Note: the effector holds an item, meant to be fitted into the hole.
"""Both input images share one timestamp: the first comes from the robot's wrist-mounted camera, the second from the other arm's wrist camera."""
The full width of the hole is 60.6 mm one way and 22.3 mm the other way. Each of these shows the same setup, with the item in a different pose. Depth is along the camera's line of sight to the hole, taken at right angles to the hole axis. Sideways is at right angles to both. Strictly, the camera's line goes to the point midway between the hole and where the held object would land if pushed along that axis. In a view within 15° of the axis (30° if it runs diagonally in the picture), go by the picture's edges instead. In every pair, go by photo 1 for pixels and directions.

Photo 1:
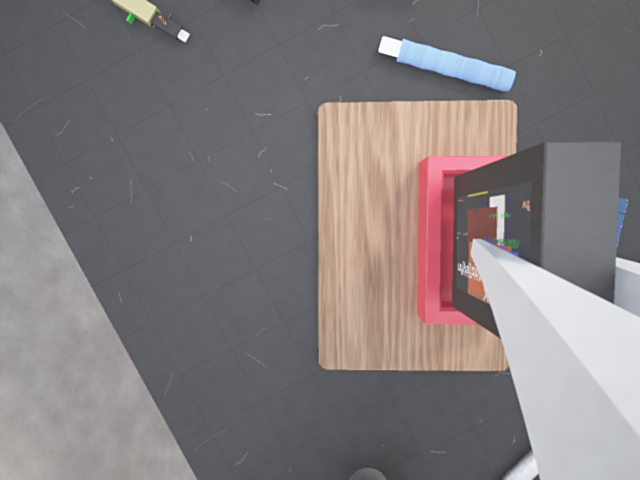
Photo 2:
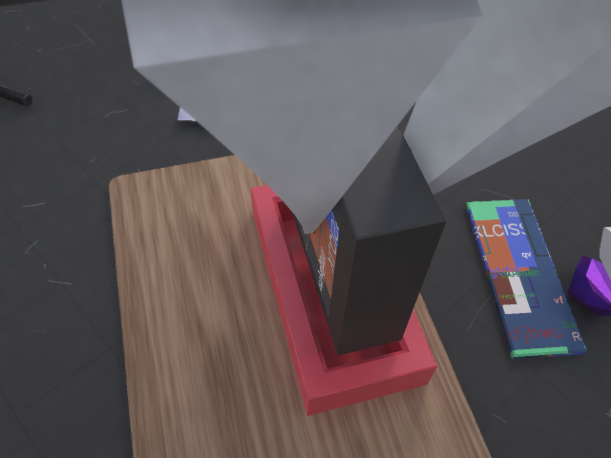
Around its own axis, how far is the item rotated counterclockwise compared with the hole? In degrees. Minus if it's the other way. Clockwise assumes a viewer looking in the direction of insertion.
0

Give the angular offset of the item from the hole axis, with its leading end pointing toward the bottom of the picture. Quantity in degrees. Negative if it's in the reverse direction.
0
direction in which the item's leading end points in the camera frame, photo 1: [0.03, -0.05, 1.00]

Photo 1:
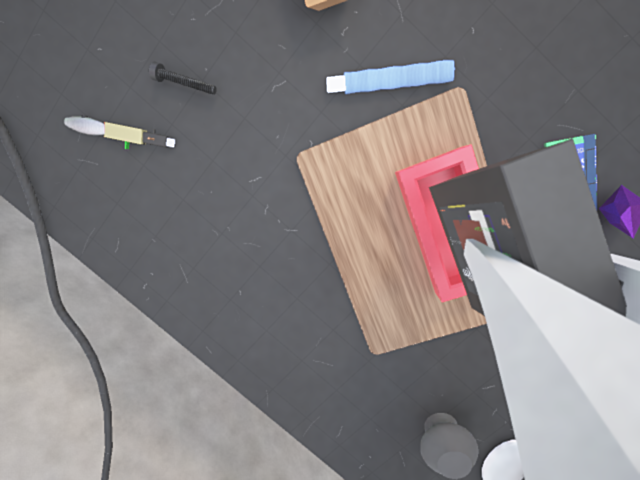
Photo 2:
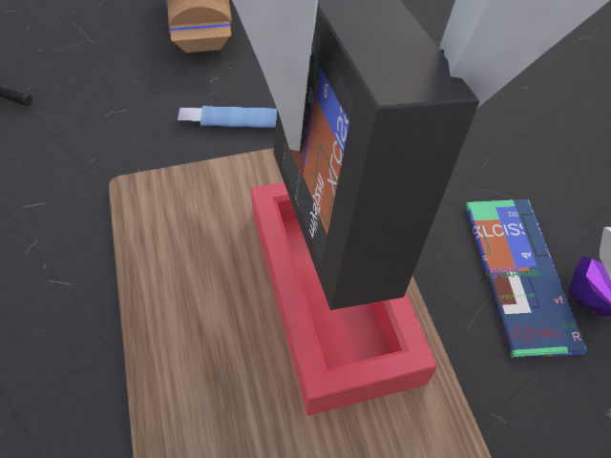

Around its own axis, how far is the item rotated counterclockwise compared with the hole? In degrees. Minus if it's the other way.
0

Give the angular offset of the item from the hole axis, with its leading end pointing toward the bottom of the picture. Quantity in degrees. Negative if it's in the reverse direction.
+9
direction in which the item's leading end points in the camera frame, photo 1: [0.03, -0.07, 1.00]
